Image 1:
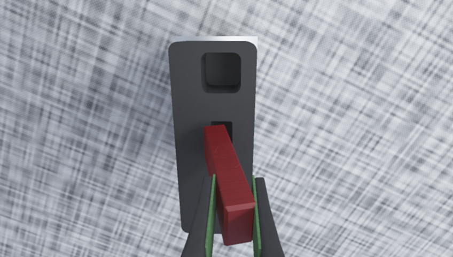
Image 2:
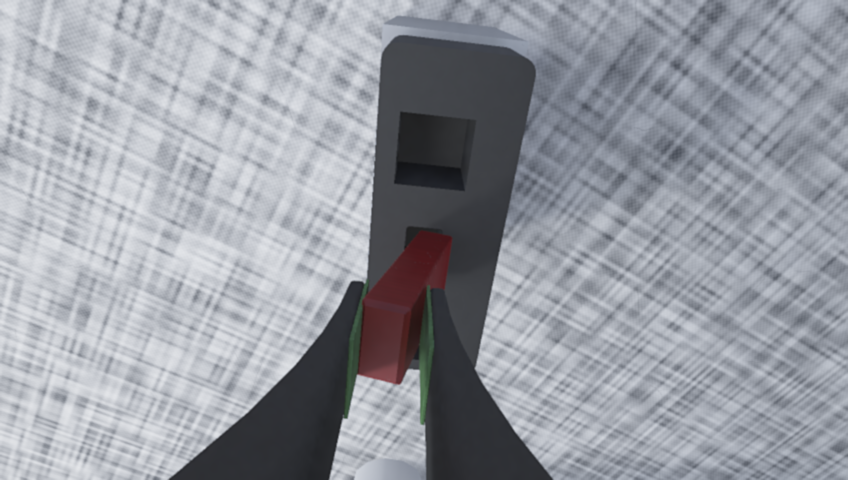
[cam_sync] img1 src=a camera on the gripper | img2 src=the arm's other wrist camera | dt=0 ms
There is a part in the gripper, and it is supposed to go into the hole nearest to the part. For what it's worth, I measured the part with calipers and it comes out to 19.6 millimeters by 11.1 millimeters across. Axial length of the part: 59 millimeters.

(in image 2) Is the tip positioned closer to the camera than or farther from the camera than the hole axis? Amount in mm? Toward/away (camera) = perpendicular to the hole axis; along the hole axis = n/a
1 mm farther
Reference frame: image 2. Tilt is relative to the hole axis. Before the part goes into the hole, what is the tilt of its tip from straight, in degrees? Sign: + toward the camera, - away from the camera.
-11°
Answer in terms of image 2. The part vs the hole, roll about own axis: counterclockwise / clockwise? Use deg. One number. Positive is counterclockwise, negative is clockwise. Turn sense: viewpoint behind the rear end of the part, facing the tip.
0
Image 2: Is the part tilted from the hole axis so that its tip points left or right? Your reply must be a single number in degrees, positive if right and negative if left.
12
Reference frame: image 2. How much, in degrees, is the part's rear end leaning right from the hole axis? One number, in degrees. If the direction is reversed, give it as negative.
-12
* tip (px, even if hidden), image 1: (214, 140)
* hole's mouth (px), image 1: (221, 138)
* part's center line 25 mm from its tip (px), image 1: (222, 168)
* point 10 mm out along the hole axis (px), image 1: (220, 146)
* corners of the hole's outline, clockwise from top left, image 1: (210, 121), (232, 121), (231, 155), (211, 155)
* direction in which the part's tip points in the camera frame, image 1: [-0.20, -0.47, 0.86]
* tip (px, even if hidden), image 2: (432, 259)
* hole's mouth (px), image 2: (421, 254)
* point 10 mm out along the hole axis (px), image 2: (421, 269)
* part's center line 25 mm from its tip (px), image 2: (415, 287)
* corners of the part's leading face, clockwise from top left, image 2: (422, 232), (449, 237), (442, 286), (416, 281)
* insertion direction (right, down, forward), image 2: [0.00, -0.45, 0.89]
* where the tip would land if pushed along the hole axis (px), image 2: (432, 256)
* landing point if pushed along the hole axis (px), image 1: (214, 138)
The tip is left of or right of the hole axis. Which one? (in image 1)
left
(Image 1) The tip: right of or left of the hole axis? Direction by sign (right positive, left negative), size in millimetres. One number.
-4
